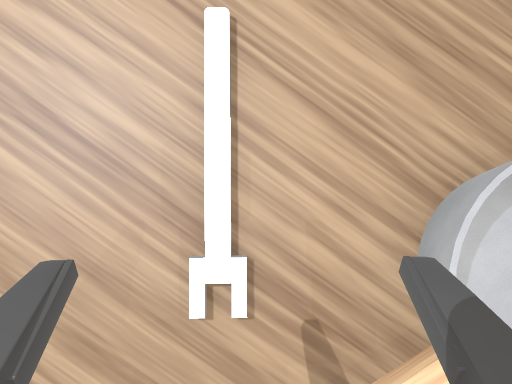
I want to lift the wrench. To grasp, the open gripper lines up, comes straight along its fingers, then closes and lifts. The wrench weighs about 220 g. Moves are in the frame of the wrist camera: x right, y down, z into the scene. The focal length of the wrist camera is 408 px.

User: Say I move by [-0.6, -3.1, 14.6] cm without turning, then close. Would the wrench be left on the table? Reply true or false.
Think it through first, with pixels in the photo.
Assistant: Open fingertips: [175, 168] and [302, 168]
Their height above the table: 0.8 cm
Way in: clear.
The fingers overlap it by 0.3 cm from their tips.
Width at the pads: 1.5 cm
Once gripped, the pads press on it head-on.
Weight: about 220 g
Center of mass: [217, 175]
The pads can hold that.
Answer: false

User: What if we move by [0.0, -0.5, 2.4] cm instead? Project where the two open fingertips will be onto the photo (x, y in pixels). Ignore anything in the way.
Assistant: [112, 234] and [371, 232]

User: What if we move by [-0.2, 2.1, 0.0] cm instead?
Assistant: [69, 359] and [393, 353]
